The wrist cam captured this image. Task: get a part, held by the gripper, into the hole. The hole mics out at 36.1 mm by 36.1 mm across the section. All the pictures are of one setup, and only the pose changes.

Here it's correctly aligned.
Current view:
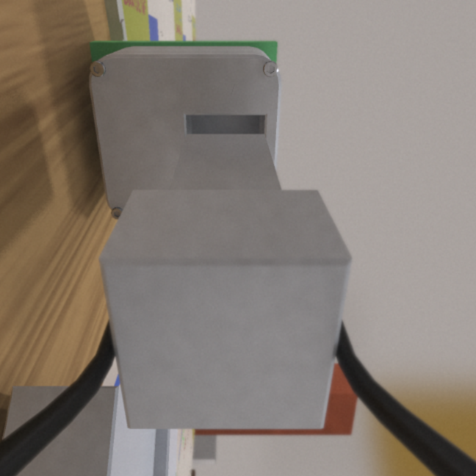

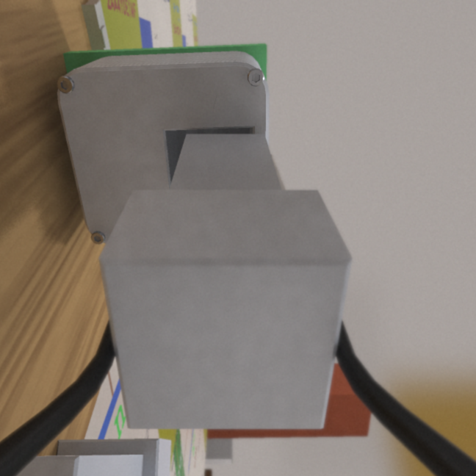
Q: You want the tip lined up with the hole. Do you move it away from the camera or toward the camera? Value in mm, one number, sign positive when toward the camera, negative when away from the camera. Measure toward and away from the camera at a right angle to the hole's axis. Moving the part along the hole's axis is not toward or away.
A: -1.7
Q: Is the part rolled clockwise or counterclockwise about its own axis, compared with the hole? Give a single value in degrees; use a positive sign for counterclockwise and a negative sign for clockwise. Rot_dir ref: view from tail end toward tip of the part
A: -2
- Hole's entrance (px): (211, 172)
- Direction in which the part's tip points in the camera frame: [0.00, -0.51, 0.86]

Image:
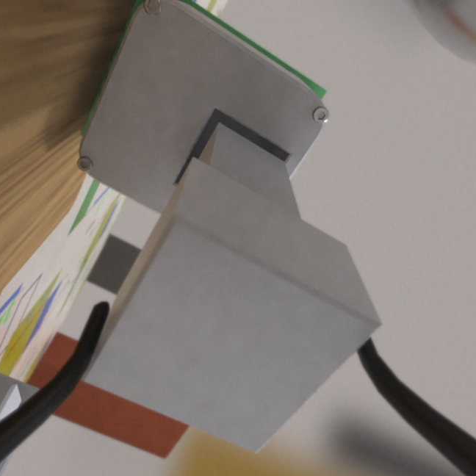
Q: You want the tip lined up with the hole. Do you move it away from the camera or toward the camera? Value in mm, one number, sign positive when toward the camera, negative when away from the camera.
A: 2.0
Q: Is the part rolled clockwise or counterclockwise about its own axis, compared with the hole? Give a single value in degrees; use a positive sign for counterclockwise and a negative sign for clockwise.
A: 0
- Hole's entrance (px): (230, 169)
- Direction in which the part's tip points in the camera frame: [0.03, -0.50, 0.87]

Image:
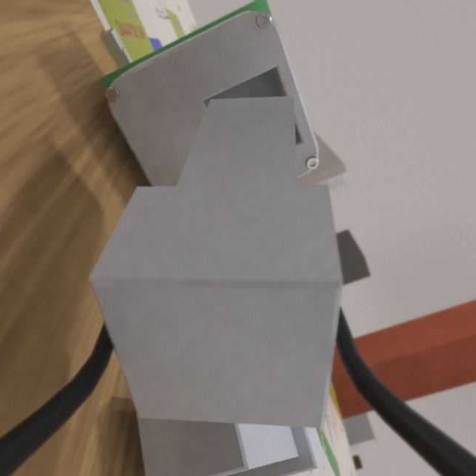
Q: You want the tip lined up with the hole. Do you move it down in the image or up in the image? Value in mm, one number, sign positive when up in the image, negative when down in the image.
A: -1.5
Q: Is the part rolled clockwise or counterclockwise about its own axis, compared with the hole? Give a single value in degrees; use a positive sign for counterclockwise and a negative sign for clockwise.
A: -20
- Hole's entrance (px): (253, 121)
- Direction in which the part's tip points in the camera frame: [0.11, -0.63, 0.77]

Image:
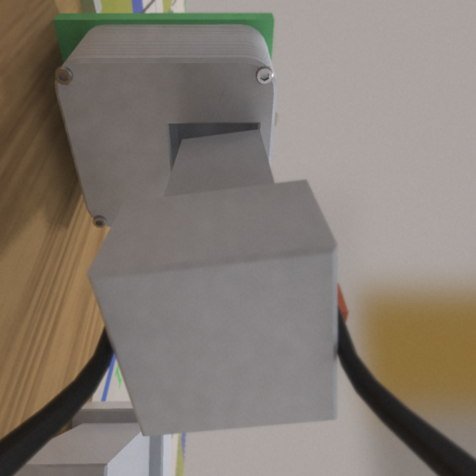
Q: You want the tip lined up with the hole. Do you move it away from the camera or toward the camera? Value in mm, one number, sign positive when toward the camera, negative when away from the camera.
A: 1.3
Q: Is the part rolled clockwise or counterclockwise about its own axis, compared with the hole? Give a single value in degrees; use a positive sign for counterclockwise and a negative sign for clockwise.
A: 7
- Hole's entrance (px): (214, 164)
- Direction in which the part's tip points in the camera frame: [0.00, -0.51, 0.86]

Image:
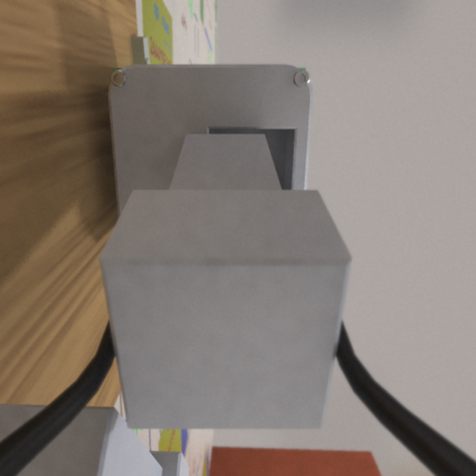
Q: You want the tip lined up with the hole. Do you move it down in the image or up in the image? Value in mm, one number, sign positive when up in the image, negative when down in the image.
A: -0.9
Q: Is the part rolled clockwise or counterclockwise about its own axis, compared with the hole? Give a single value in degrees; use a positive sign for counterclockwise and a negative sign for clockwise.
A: 0
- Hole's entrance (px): (250, 172)
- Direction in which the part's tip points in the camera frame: [0.00, -0.51, 0.86]

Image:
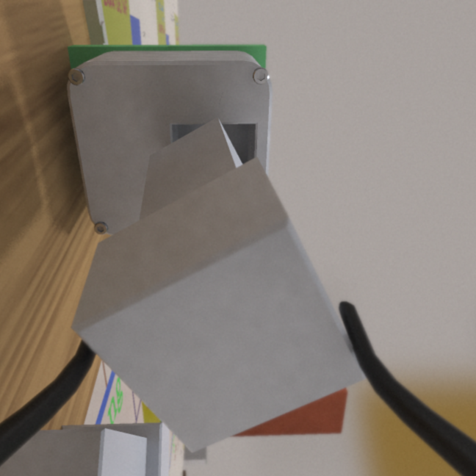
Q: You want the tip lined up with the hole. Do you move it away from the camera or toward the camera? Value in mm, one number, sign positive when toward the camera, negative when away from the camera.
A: -2.3
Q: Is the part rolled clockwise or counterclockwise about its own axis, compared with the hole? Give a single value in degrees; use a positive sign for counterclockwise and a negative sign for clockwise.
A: 28
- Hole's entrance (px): (214, 165)
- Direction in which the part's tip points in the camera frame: [-0.10, -0.52, 0.85]

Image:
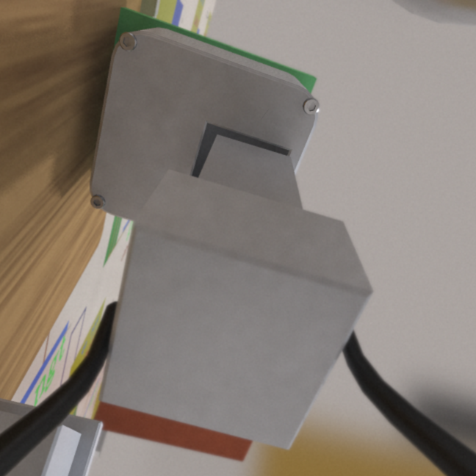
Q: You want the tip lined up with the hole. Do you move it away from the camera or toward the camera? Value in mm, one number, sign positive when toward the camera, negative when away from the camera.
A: 1.0
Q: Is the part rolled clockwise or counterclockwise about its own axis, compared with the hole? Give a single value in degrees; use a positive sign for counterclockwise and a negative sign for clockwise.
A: 2
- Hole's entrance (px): (234, 177)
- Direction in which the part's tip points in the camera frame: [0.07, -0.47, 0.88]
